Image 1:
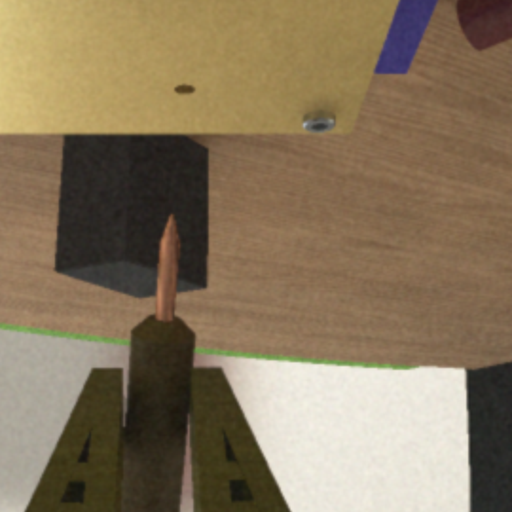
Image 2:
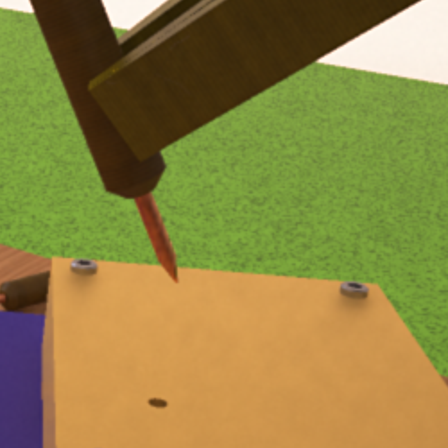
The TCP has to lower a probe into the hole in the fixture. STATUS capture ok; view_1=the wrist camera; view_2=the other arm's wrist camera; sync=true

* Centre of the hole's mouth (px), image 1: [184, 89]
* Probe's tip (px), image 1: [172, 214]
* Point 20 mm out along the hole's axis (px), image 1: [182, 234]
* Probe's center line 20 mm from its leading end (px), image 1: [160, 366]
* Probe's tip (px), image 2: [176, 282]
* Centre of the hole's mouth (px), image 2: [157, 402]
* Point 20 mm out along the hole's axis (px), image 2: [179, 269]
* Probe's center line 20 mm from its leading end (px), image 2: [122, 145]
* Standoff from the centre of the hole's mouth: 17.5 mm
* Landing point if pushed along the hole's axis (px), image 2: [158, 398]
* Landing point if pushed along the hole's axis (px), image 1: [174, 88]
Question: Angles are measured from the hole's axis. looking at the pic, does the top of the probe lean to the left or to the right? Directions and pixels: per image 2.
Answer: left
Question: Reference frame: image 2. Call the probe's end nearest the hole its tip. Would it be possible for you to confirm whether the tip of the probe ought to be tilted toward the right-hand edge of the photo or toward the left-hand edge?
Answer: It ought to be tilted toward the left-hand edge.
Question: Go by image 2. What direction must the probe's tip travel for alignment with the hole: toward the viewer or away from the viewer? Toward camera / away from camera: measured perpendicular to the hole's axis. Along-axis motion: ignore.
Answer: Toward
